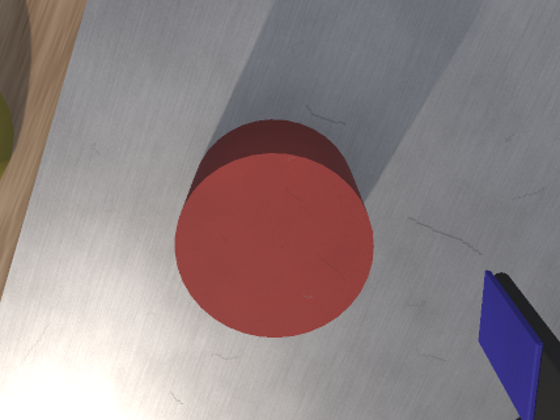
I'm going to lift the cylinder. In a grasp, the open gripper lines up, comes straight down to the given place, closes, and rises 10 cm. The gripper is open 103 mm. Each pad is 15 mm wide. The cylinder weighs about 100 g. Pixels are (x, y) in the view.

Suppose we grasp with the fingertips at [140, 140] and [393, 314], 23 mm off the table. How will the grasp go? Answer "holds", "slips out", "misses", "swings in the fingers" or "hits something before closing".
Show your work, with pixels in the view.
Way in: clear.
The fingers overlap it by 19 mm from their tips.
Width at the pads: 59 mm
Once gripped, the pads press on it head-on.
Weight: about 100 g
Center of mass: [273, 221], 2 mm horizontally from the middle of where it's gripped
The pads can hold that.
Answer: holds
